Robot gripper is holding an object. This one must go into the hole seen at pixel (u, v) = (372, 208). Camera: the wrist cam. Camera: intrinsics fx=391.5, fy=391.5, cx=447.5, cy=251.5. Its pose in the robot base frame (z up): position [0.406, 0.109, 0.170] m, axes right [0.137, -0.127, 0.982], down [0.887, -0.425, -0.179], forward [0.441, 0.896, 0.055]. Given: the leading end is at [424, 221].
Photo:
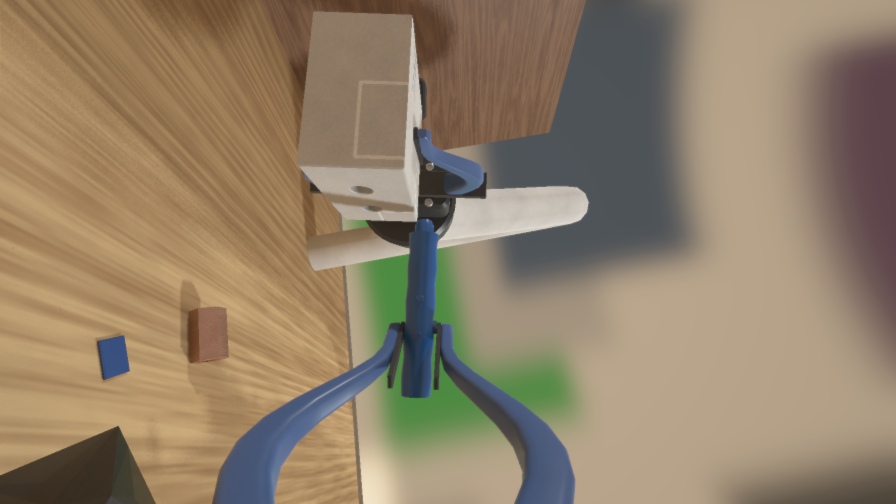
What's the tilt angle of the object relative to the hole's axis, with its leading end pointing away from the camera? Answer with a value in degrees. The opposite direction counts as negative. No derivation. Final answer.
0
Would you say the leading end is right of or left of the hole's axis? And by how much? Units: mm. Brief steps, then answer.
Leading end at [424, 221], hole at [372, 208]
Gap along the axis ≈ 3.6 mm
Pushed straight in, it lands at [425, 211]
Its miss has a component of 52.9 px right
Scale that way ≈ 2.64 px/mm
Offset = 52.9 / 2.64 = 20.0 mm
Answer: right, 20.0 mm
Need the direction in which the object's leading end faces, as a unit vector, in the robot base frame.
[-0.78, 0.58, 0.23]
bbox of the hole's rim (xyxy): [362, 205, 382, 211]
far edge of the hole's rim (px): [372, 211]
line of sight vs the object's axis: 75°
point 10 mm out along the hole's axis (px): [370, 234]
